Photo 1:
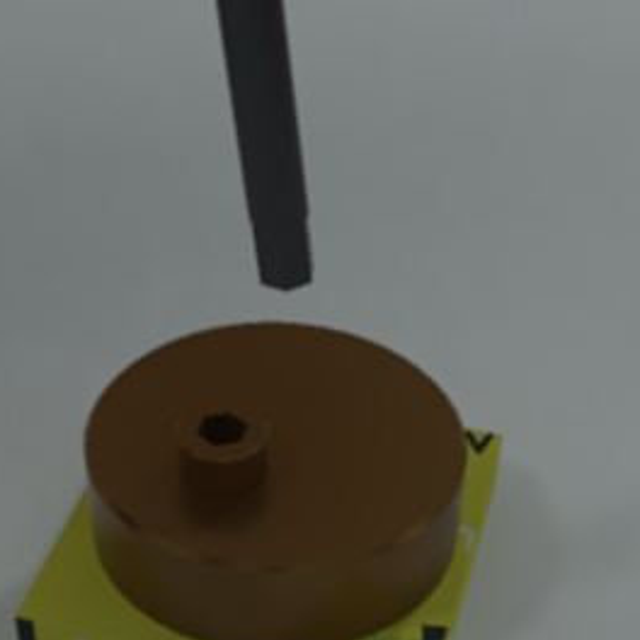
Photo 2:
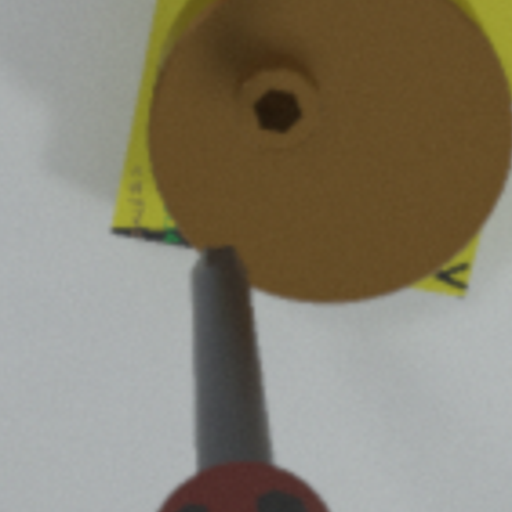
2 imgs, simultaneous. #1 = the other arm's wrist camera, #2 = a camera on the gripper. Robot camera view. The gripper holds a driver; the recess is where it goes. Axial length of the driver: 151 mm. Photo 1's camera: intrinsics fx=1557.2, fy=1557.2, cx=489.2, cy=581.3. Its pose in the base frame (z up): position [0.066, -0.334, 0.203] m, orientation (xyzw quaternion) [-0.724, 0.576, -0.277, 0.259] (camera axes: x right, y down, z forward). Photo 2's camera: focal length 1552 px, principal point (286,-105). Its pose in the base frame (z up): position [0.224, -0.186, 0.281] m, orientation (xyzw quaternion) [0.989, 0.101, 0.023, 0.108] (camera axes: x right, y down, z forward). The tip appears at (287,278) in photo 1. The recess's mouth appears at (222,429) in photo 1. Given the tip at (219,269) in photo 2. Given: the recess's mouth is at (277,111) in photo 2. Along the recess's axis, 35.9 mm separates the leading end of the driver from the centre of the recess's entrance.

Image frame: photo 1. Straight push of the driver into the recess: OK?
No. Swing the driver's back end 7° to the right and 3° nearer to the camera, pivoting on its tip. Roll it 12° clockwise, as seen from its back end. Move the driver 10 mm to the left and 10 mm further from the camera. Then push it straight in.
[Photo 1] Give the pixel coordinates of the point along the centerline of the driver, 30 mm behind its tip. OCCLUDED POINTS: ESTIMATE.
(259,71)
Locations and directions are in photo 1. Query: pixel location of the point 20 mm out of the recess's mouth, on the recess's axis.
(219,326)
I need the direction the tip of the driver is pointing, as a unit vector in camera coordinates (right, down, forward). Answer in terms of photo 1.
[0.03, 0.73, 0.69]
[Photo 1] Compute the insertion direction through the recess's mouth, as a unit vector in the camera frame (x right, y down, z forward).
[-0.10, 0.69, 0.71]
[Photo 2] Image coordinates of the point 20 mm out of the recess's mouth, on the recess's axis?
(280,157)
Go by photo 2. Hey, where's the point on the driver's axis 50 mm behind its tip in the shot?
(231,416)
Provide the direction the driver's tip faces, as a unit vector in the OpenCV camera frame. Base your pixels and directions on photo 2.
[-0.07, -0.09, 0.99]
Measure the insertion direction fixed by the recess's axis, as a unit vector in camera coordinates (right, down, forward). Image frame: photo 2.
[-0.02, -0.22, 0.98]
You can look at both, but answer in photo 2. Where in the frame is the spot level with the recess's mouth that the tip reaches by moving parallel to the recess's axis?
(223,171)
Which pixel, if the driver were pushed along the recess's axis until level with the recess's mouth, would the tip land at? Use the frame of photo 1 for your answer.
(285,471)
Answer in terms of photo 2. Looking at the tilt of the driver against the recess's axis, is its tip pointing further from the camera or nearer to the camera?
Further
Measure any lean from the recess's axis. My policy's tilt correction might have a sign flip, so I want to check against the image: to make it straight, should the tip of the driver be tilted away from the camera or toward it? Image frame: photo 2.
The tip should be tilted toward the camera.
